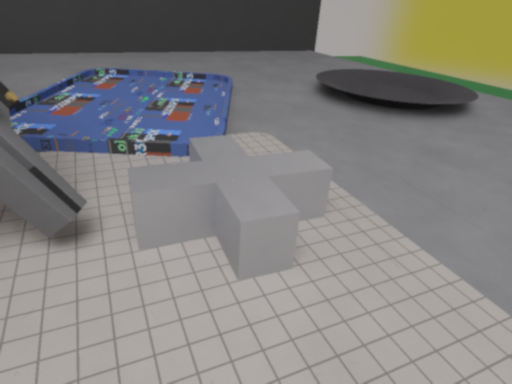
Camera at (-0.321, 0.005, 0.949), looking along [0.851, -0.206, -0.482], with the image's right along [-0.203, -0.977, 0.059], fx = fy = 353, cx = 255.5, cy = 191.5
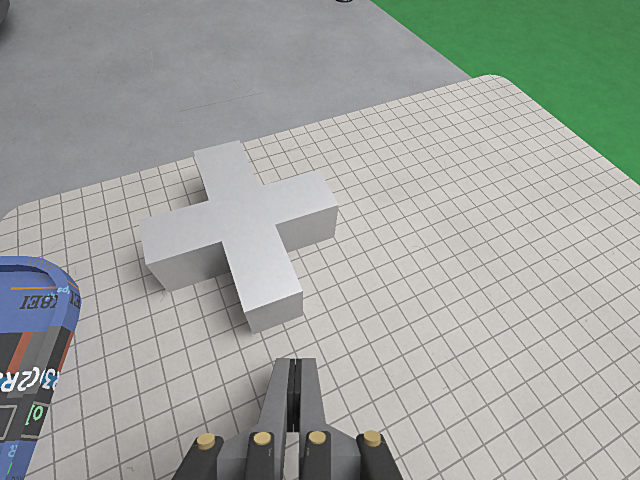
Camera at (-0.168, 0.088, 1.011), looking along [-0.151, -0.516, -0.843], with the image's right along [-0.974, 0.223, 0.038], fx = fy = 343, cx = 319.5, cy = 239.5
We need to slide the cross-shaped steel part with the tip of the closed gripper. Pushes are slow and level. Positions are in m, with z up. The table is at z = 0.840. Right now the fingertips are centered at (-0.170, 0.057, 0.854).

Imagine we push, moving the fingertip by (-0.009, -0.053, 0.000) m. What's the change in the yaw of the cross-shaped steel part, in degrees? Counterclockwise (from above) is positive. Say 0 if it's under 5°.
14
